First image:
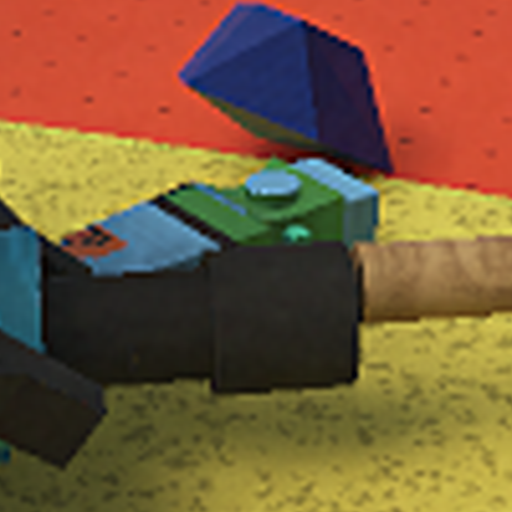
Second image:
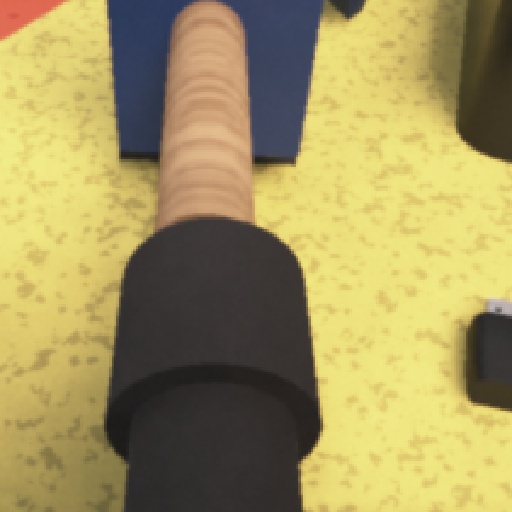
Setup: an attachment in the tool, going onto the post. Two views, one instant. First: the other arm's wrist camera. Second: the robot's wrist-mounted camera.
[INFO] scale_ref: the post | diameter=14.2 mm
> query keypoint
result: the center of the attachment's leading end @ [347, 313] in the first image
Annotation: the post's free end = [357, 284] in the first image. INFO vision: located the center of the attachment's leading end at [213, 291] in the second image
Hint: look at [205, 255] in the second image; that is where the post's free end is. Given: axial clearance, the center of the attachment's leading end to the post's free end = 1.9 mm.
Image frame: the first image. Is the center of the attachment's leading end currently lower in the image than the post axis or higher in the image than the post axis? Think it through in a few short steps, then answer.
Leading end at [347, 313], post at [357, 284]
Gap along the axis ≈ 1.9 mm
Pushed straight on, it lands at [357, 312]
Its miss has a component of 27.5 px toward the bottom of the picture
Scale that way ≈ 5.74 px/mm
Offset = 27.5 / 5.74 = 4.8 mm
So: Lower
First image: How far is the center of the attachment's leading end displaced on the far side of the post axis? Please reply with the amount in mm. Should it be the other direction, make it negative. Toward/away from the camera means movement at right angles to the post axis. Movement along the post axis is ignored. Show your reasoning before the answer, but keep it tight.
The first image: leading end at [347, 313], post at [357, 284]
The second image: leading end at [213, 291], post at [205, 255]
Let g be the gap along the axis, d the offset away from the first image's camera, and s the offset downward in the first image
s ≈ 4.8 mm
In the first image it looks 2.1 mm out along the axis: 0.98 g + 0.18 d = 2.1
In the second image it looks 1.2 mm across the axis (right is positive): -0.88 d + 0.47 s = 1.2
Solving: g = 1.9 mm, d = 1.2 mm
So: 1.2
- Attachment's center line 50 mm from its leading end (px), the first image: [59, 334]
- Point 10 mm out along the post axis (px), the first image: [300, 288]
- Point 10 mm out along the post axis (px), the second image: [204, 307]
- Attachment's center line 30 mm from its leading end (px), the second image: [213, 475]
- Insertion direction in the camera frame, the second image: [0.00, -0.81, 0.59]
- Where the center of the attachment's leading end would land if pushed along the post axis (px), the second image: [213, 282]
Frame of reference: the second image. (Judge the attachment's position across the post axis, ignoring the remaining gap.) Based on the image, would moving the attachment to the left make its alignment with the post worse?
No
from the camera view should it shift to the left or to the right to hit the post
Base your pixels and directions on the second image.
to the left
